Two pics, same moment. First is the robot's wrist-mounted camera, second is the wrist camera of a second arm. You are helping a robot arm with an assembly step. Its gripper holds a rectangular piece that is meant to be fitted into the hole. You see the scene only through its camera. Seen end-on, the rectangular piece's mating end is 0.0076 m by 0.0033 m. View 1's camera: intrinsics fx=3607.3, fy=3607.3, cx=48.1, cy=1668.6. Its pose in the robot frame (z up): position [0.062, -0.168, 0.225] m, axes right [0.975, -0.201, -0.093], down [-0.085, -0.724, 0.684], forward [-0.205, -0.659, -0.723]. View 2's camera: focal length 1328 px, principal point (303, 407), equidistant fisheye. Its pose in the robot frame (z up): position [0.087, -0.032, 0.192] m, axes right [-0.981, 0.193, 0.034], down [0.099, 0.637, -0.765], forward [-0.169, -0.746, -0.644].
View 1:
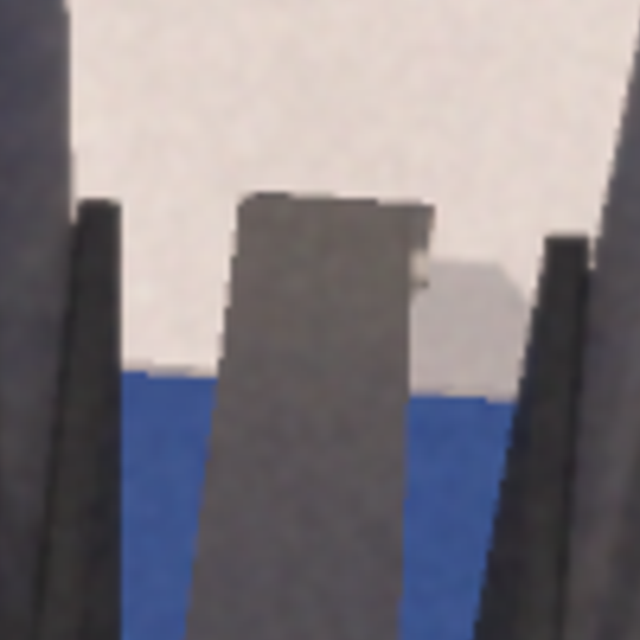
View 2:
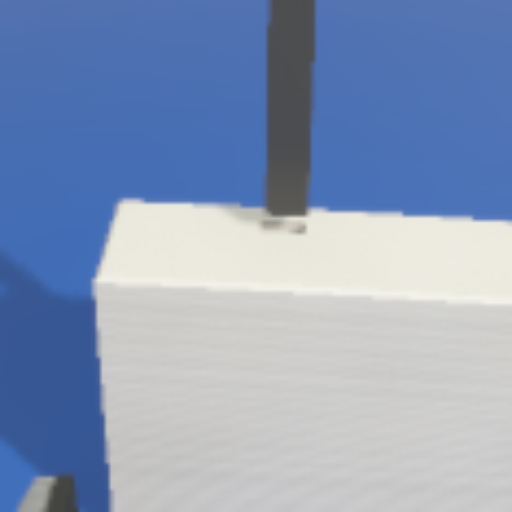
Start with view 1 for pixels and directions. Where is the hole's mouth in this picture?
(340, 241)
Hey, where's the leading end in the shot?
(323, 238)
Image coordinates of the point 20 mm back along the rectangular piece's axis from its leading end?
(307, 435)
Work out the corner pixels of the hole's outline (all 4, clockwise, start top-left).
(253, 190), (436, 204), (426, 291), (246, 278)
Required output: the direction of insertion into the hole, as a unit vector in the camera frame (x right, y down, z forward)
[0.09, -0.68, 0.72]
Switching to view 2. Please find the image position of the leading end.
(287, 210)
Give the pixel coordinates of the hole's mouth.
(282, 226)
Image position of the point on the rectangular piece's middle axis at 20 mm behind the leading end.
(289, 110)
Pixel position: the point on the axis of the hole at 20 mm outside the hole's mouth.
(285, 128)
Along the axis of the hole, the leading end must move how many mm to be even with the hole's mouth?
4.6 mm
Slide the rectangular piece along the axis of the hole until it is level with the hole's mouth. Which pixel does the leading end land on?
(286, 232)
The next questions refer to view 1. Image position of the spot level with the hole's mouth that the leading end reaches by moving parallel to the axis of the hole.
(327, 197)
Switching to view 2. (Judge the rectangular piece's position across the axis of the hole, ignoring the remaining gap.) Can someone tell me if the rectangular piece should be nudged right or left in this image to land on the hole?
It should be nudged left.
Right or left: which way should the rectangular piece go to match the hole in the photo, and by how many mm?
Left, 0.7 mm
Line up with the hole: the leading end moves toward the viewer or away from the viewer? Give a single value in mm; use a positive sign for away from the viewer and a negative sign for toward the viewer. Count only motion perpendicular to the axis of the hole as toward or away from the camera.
1.9
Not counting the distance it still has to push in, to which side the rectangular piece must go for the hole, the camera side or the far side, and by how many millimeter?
To the far side, 1.9 mm.
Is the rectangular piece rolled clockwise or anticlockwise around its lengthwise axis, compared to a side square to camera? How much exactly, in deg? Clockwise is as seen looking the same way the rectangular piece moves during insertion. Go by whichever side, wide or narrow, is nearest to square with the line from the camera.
Hard to tell from this view: probably between 11.0° clockwise and 35.0° anticlockwise. I'd look again from closer, or from another side.
